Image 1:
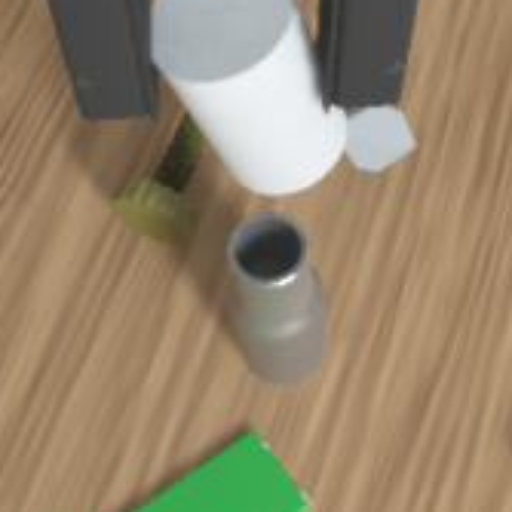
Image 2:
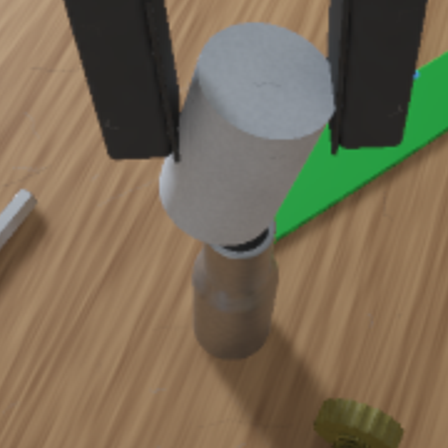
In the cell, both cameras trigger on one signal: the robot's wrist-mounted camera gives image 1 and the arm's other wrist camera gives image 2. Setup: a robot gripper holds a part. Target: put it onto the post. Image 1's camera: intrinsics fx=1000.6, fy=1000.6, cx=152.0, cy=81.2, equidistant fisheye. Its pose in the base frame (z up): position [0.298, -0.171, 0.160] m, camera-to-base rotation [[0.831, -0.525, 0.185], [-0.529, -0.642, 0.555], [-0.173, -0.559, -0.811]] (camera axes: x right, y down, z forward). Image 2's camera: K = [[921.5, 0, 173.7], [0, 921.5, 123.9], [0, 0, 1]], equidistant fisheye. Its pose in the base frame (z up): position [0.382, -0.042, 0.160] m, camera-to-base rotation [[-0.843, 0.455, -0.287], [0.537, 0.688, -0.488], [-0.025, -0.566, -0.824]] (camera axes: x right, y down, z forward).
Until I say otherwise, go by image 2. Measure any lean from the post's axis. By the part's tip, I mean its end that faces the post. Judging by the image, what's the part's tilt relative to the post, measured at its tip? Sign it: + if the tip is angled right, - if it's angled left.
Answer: -11.8°

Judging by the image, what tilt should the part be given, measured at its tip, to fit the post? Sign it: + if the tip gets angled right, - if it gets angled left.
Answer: 11.8°

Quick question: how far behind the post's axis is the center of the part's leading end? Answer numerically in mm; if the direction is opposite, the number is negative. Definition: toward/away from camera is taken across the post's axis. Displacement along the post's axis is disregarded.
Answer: -7

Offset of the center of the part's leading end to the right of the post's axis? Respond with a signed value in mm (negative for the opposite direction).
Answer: -4

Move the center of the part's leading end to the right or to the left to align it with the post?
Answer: right
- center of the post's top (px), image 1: [267, 247]
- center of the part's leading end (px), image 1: [283, 136]
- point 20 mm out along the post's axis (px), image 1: [258, 193]
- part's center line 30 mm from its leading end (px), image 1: [220, 21]
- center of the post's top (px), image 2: [239, 225]
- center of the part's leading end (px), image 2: [218, 192]
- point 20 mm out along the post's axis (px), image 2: [243, 169]
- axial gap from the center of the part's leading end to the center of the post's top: 24 mm
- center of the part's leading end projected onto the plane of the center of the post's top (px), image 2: [216, 258]
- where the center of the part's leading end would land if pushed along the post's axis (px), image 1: [292, 209]

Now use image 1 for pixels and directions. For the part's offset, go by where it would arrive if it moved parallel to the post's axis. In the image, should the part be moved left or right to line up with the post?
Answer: Left
